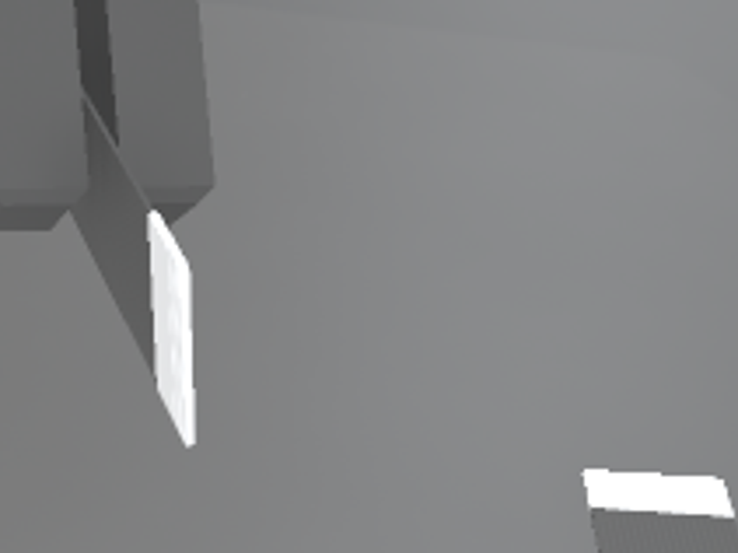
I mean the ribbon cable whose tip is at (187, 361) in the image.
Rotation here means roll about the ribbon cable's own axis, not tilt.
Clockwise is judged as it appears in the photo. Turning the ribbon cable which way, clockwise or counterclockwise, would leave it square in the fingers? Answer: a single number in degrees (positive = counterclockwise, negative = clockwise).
-10

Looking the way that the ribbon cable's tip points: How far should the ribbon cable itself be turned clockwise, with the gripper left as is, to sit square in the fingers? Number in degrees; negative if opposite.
-10

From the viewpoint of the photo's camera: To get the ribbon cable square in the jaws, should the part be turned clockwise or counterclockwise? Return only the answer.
Clockwise
